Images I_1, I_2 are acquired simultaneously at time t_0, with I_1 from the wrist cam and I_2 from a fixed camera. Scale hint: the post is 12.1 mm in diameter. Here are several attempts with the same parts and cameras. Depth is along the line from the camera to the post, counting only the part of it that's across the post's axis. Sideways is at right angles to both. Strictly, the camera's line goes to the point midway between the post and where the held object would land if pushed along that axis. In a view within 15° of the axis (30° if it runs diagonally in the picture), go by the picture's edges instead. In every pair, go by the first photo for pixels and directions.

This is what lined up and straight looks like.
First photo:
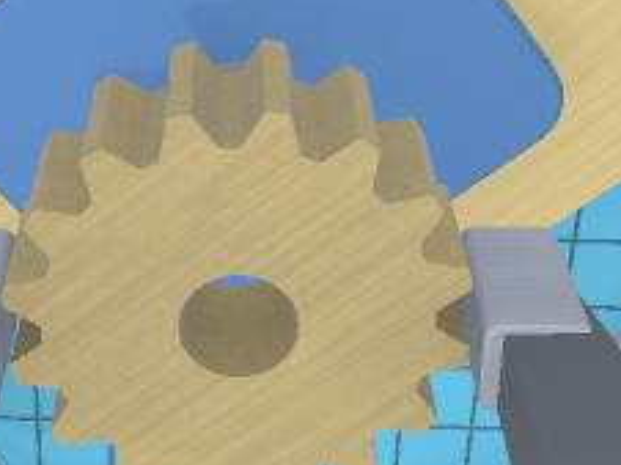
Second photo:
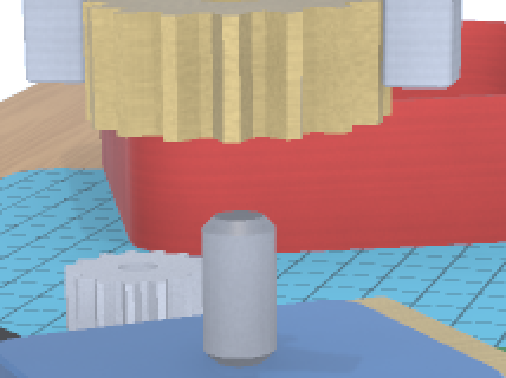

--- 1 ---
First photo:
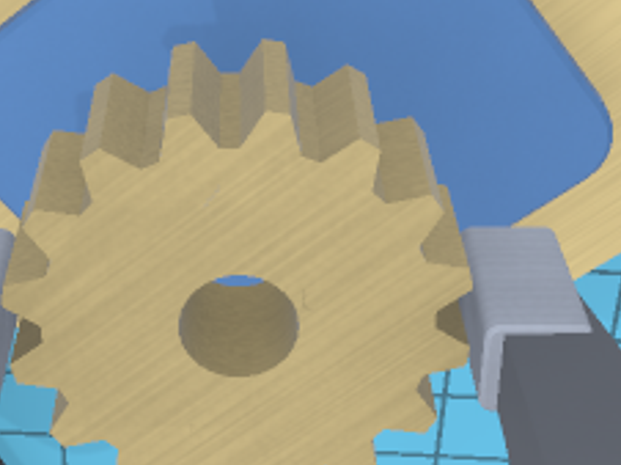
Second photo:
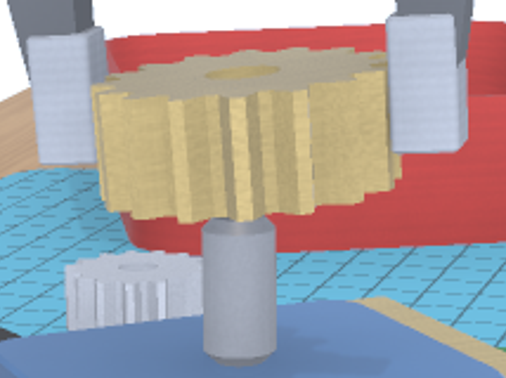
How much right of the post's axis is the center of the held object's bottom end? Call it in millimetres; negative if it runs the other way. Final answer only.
-2.0
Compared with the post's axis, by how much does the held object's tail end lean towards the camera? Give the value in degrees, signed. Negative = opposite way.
1.9
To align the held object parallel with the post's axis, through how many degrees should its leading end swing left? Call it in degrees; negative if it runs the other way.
-3.1

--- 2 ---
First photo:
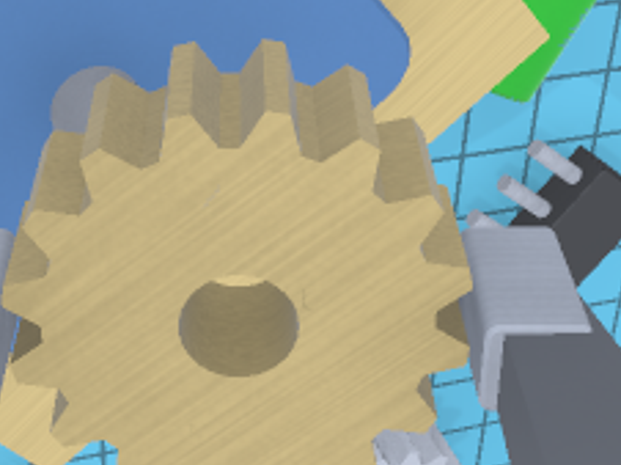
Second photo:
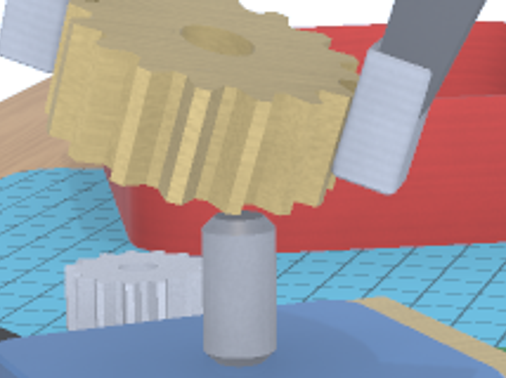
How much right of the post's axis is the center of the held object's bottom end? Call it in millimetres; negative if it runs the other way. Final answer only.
7.6
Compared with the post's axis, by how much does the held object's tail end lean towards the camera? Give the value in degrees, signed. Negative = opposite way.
12.6
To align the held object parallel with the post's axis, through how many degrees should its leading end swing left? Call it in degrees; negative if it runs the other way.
14.2
